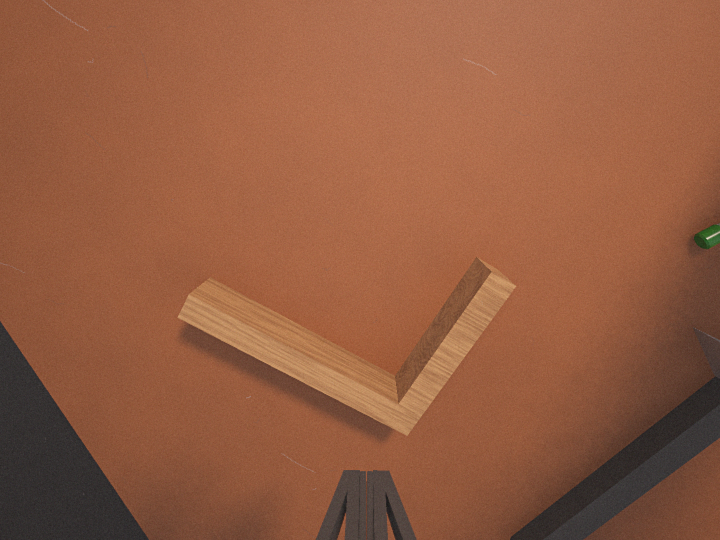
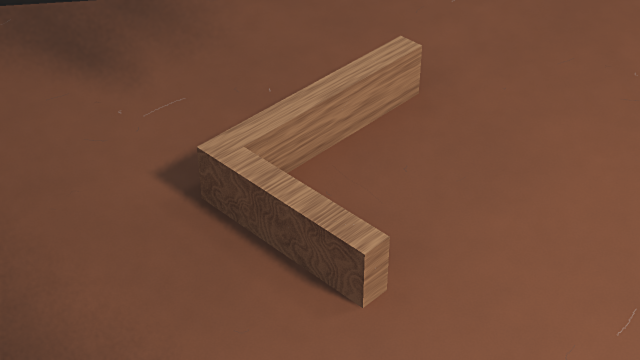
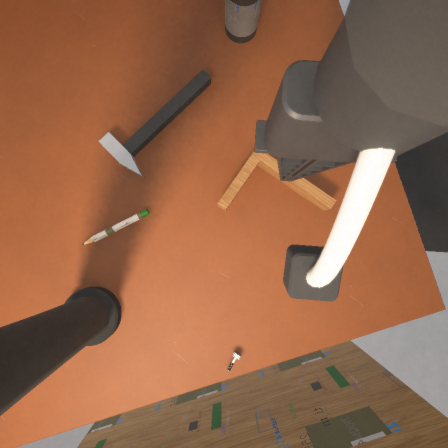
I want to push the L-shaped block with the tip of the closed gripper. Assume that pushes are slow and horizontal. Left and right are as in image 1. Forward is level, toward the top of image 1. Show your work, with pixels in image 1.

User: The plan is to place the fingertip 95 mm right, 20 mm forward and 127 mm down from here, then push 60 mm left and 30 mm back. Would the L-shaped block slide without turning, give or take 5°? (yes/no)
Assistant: Center of mass: (361, 347)
Path: (534, 279) to (424, 327)
Looking along the push, its line passes 3 mm left of the center of mass.
The fingertip meets that side 56° from head-on, so it slides along it, and the force ends up right of the center of mass.
That turns it counterclockwise.
Answer: no
